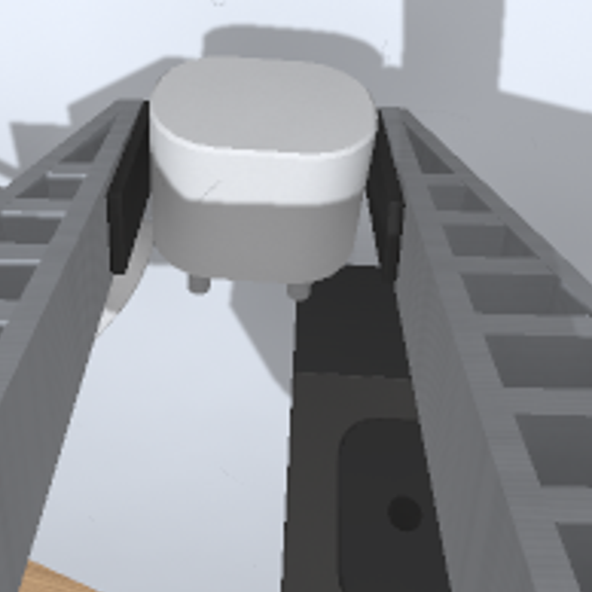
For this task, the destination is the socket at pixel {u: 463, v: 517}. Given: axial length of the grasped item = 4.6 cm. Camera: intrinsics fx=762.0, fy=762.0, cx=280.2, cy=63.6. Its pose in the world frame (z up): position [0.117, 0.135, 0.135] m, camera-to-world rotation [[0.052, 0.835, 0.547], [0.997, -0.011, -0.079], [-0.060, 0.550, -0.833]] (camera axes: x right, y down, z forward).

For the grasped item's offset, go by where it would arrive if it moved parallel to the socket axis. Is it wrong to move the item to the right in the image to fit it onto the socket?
No
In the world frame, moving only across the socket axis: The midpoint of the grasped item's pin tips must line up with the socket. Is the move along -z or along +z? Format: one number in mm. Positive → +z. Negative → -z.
33.1
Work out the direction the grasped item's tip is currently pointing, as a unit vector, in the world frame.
[0.99, -0.13, -0.02]
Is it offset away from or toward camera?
Away
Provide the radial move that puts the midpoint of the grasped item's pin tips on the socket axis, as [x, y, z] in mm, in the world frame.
[2.8, 38.2, 33.1]
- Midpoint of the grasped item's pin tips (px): x=248, y=290
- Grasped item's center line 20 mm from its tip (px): x=254, y=217
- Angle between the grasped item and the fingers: 77 degrees
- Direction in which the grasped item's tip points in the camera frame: [-0.08, 0.82, 0.57]
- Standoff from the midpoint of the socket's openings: 12.4 mm
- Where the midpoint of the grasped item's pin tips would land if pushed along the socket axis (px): x=248, y=331
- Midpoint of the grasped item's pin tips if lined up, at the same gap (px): x=475, y=477
